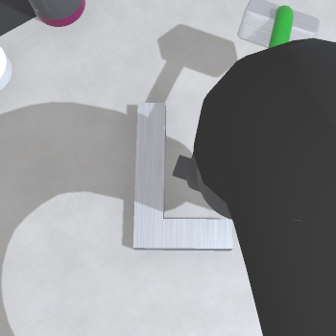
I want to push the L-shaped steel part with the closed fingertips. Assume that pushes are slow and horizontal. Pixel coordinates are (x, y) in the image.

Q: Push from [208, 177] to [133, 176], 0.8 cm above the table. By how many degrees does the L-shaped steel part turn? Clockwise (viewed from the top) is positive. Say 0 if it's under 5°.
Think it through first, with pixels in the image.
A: In the image, it goes mostly left.
The center of mass is at [165, 194].
The push's line passes above the center of mass.
Pushing left, above the center of mass, turns it counterclockwise.
Answer: -24
